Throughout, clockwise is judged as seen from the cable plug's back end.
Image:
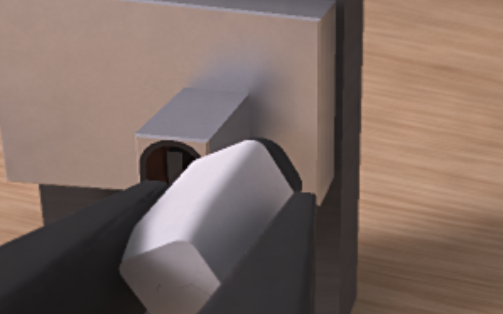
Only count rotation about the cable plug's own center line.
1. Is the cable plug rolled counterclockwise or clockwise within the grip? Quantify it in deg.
28.8° counterclockwise
